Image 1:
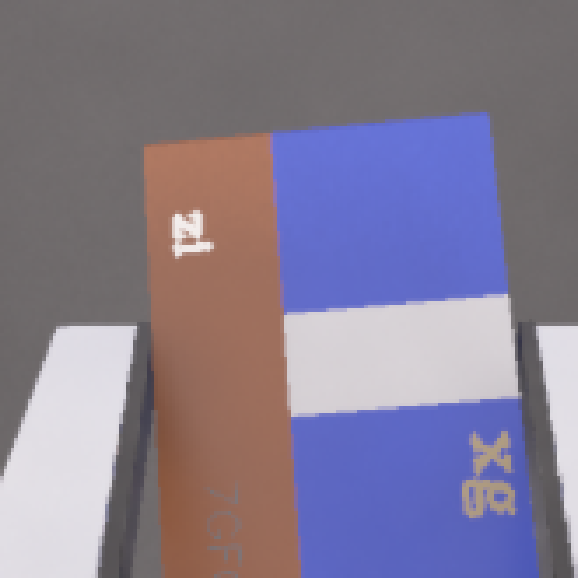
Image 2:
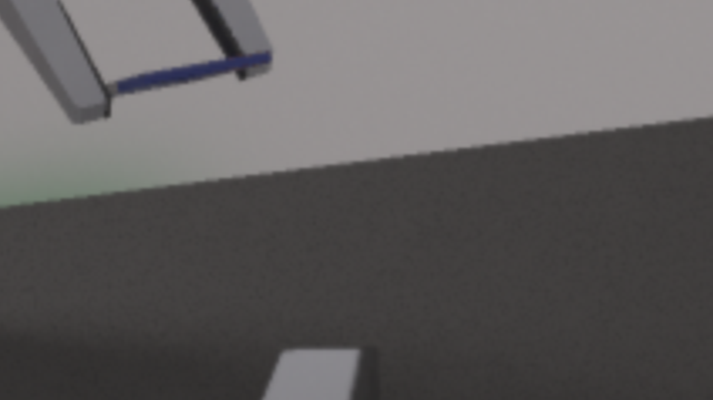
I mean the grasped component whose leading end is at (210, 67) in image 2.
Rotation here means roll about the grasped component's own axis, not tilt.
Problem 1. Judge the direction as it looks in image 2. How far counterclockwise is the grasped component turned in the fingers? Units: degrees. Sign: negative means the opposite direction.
-4

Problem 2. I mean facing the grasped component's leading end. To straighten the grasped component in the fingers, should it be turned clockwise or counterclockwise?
Counterclockwise
